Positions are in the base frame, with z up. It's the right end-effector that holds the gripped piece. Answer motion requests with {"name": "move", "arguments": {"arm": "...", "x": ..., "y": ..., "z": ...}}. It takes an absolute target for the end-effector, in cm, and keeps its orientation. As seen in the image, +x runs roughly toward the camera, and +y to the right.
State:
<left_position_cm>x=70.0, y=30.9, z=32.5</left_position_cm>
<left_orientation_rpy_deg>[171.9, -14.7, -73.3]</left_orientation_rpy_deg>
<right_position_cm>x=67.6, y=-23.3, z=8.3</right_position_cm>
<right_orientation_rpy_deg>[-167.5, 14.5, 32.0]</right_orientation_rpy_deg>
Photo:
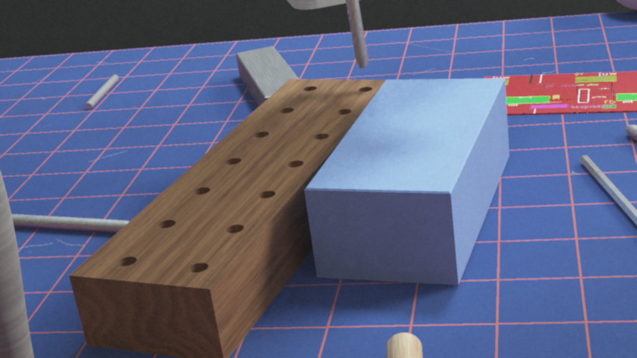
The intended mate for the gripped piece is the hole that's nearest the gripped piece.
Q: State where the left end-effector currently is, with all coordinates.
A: x=70.0, y=30.9, z=32.5
